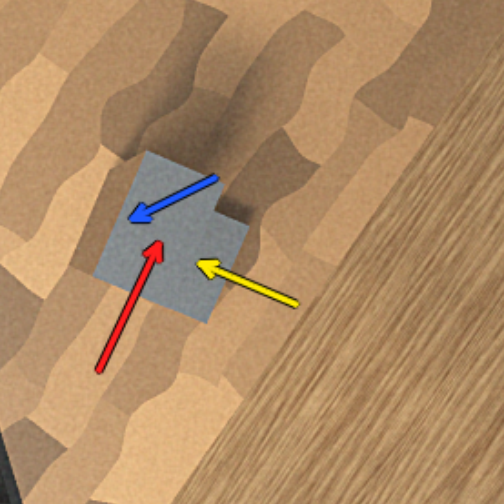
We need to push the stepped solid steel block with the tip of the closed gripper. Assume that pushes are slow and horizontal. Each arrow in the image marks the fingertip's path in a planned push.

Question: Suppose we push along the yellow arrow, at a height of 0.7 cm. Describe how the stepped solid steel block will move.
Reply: It slides along with almost no turn.
